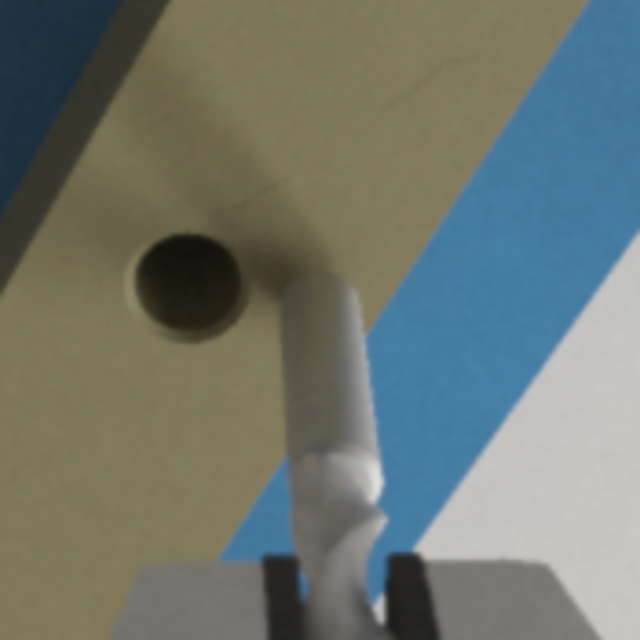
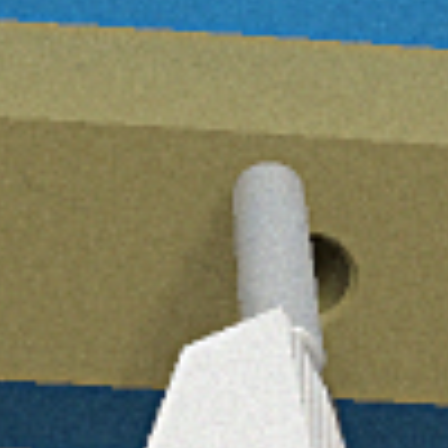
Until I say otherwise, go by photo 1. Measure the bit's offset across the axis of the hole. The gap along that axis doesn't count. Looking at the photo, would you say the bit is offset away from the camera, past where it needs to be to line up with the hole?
Yes
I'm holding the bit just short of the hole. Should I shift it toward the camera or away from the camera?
I should shift it toward the camera.
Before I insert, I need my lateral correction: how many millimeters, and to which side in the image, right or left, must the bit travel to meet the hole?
11 mm, left
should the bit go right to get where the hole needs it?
no
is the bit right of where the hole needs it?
yes
